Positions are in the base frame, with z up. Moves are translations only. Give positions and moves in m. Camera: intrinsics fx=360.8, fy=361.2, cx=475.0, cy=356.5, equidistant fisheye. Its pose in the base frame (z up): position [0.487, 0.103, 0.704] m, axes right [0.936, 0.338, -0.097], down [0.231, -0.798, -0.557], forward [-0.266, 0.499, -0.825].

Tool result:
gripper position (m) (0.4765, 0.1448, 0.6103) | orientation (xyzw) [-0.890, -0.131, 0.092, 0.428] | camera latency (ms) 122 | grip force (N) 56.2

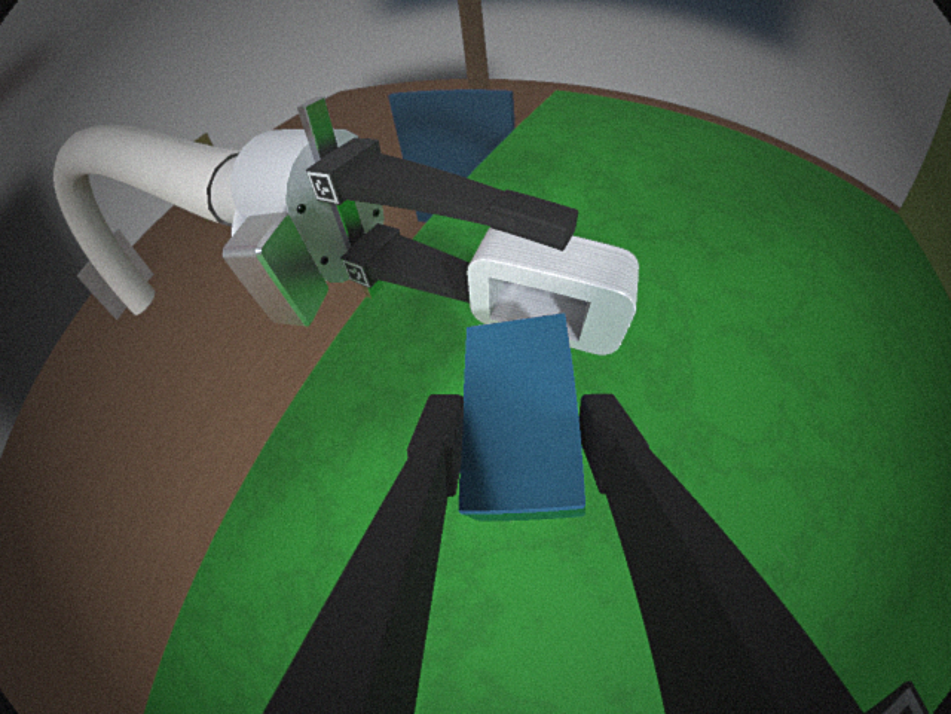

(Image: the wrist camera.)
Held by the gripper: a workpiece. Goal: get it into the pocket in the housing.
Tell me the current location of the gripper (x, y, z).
(0.4765, 0.1448, 0.6103)
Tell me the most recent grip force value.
56.2 N
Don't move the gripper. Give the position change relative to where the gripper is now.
(0.0000, 0.0000, 0.0000)
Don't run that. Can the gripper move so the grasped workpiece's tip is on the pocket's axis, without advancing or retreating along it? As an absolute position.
(0.4781, 0.1449, 0.6051)
